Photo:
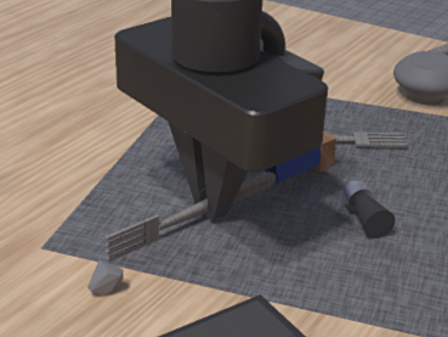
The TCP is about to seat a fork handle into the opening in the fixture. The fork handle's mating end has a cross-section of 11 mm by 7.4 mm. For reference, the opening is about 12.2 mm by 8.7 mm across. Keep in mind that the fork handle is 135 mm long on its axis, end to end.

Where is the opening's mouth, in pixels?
[271, 169]
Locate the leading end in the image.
[273, 177]
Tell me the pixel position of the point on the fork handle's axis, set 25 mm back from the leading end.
[245, 189]
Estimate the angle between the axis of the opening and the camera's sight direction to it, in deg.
53
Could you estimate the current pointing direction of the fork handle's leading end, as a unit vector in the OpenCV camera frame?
[0.79, -0.33, 0.52]
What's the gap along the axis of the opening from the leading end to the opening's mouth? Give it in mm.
1.0 mm
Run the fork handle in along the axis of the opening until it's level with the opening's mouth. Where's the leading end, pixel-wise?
[274, 176]
